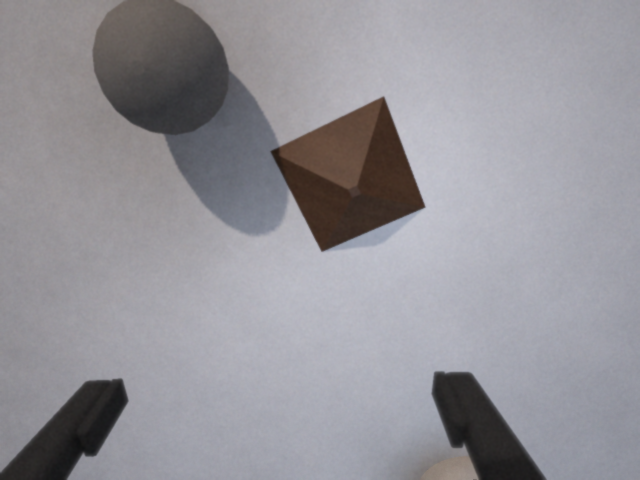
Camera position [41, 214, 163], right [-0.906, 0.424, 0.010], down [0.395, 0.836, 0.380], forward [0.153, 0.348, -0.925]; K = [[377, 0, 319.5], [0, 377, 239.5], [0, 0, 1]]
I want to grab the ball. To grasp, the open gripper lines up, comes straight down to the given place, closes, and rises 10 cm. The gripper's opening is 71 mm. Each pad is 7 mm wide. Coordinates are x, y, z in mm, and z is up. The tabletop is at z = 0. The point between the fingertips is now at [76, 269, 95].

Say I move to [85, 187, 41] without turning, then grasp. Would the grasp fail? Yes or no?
Yes

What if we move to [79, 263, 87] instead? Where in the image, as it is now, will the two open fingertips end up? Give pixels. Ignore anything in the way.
[118, 352] and [404, 345]

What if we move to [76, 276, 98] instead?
[139, 420] and [446, 413]

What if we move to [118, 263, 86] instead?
[2, 400] and [268, 394]

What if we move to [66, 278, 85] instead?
[200, 370] and [470, 364]

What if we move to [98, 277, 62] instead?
[134, 351] and [349, 346]

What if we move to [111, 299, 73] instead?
[126, 437] and [342, 432]

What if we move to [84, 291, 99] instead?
[146, 473] and [434, 466]
